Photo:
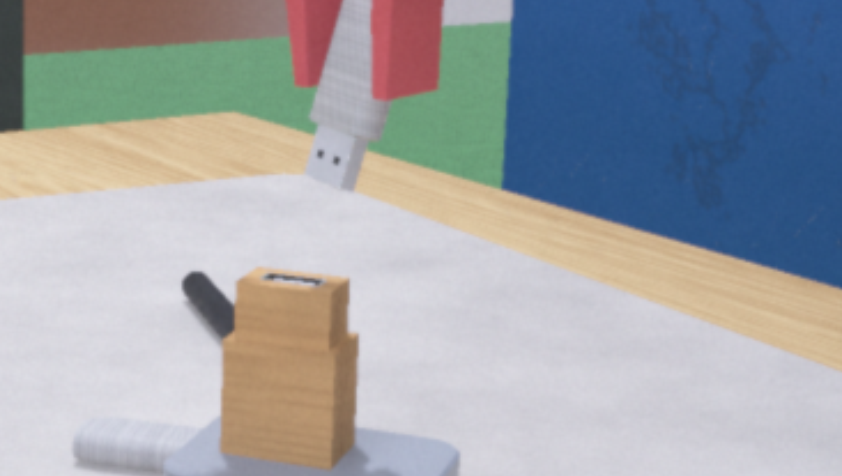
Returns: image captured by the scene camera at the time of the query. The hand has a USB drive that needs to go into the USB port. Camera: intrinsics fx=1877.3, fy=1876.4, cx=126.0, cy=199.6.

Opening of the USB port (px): (293, 279)
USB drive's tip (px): (328, 183)
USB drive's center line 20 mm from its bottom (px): (354, 95)
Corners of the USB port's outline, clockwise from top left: (262, 279), (269, 273), (324, 280), (317, 285)
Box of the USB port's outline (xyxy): [262, 273, 324, 285]
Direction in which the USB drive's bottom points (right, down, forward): [-0.26, 0.95, 0.15]
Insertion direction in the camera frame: [-0.01, 0.98, 0.22]
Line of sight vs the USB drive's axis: 83.4 degrees
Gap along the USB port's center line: 21.1 mm
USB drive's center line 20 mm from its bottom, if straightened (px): (331, 92)
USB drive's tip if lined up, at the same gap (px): (296, 185)
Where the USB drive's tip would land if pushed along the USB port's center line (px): (325, 277)
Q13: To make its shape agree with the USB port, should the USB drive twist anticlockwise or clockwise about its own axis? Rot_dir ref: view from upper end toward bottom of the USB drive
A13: Anticlockwise
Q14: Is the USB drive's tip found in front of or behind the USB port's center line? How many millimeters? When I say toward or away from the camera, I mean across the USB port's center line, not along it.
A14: 2.6 mm behind
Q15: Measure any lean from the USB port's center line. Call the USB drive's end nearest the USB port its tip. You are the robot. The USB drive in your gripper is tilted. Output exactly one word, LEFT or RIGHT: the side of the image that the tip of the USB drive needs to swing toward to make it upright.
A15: RIGHT
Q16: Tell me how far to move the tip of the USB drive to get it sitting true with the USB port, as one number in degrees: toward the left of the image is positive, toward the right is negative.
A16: -14.1°
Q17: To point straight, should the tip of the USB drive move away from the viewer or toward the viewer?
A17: away
